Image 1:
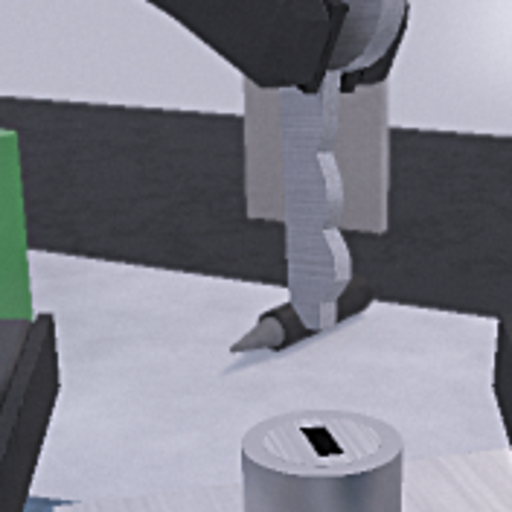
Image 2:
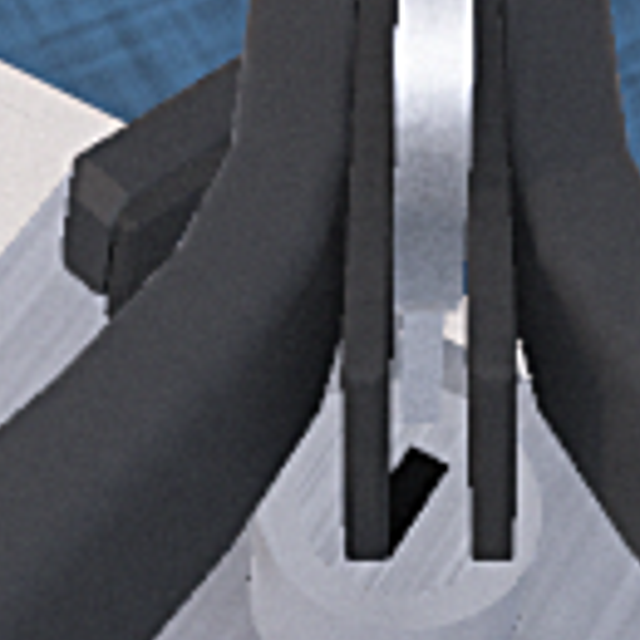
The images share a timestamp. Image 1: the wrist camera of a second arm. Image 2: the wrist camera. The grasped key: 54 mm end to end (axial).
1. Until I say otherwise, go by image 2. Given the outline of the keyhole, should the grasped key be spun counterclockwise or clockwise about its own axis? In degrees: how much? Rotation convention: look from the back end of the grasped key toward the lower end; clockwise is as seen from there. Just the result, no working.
28° clockwise

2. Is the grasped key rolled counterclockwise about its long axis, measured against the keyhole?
Yes

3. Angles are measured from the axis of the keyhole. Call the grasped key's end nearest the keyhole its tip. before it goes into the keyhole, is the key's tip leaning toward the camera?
no

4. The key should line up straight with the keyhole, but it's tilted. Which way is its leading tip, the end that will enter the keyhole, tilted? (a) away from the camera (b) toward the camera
a

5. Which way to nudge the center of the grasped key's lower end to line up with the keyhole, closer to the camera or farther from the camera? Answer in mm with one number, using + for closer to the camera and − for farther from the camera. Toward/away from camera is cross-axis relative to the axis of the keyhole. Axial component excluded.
0

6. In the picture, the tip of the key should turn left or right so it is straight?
left

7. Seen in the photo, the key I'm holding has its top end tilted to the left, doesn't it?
Yes

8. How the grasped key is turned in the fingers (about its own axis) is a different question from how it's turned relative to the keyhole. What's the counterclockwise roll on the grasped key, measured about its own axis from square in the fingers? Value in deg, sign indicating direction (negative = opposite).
-1
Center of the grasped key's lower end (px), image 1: (321, 327)
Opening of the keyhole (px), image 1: (321, 441)
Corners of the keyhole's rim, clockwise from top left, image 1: (299, 428), (324, 425), (345, 454), (318, 457)
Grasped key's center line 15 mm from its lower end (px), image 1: (316, 195)
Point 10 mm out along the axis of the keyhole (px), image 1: (321, 361)
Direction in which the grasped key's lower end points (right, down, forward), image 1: [0.05, 0.97, 0.22]
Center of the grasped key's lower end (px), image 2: (420, 386)
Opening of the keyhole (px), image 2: (400, 502)
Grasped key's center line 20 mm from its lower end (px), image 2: (425, 231)
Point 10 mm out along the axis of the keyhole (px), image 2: (414, 421)
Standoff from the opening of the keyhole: 14 mm
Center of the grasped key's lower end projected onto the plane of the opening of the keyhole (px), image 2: (400, 502)
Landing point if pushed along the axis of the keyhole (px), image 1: (321, 441)

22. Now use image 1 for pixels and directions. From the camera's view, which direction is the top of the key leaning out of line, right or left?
Left

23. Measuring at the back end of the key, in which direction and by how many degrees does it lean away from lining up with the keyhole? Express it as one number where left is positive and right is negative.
+2°

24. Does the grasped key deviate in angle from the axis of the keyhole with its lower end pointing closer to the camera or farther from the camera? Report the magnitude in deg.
8° closer

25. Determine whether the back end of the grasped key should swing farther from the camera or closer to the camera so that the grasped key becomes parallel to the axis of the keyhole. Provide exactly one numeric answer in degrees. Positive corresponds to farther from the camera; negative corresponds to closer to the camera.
-8

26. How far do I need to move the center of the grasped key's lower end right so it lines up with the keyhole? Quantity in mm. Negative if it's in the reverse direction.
0
